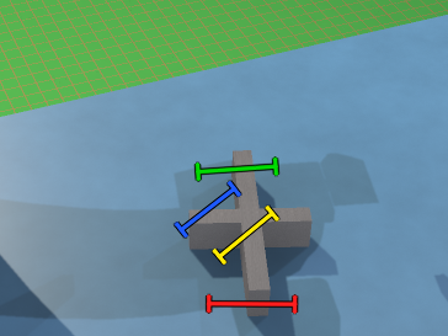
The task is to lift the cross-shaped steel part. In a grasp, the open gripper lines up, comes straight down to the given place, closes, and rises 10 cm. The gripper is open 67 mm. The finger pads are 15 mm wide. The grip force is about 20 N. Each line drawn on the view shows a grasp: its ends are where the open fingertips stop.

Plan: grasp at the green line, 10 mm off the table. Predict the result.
It swings in the fingers, since they grip too far from its center of mass.
